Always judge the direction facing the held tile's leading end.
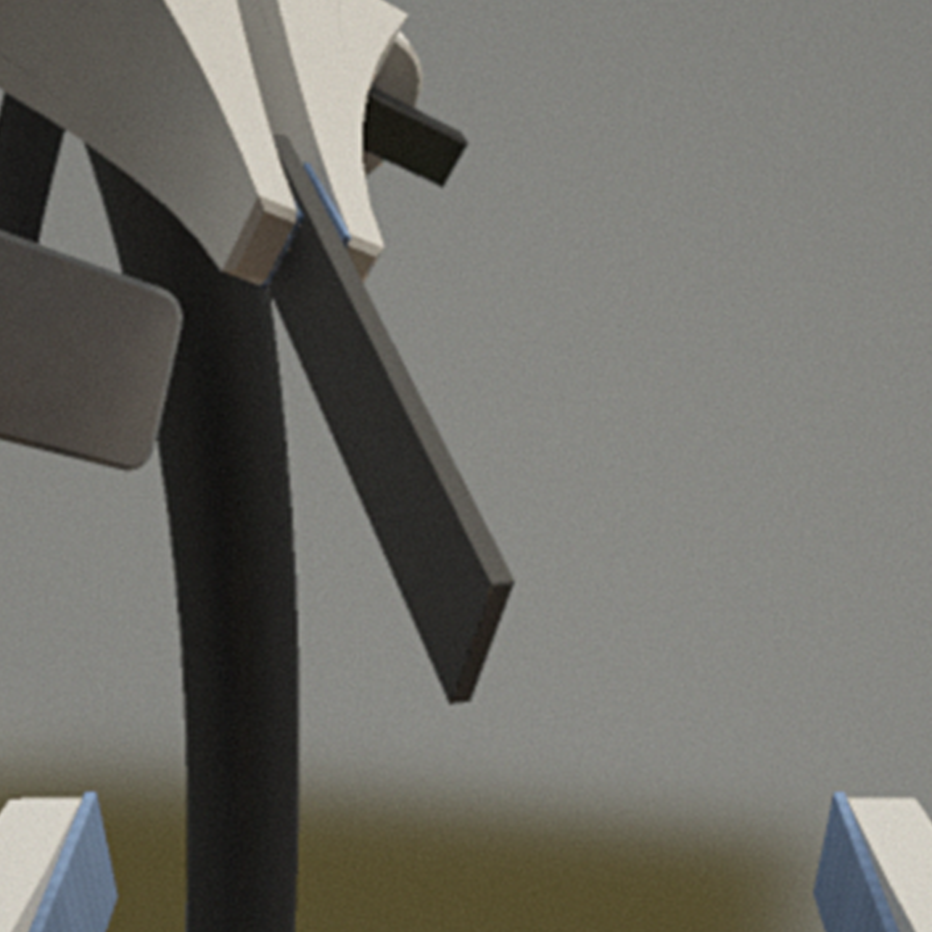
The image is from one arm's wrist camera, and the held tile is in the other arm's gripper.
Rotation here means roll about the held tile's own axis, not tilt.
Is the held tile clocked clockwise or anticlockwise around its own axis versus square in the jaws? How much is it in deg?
anticlockwise, 20°

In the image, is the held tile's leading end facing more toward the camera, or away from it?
toward
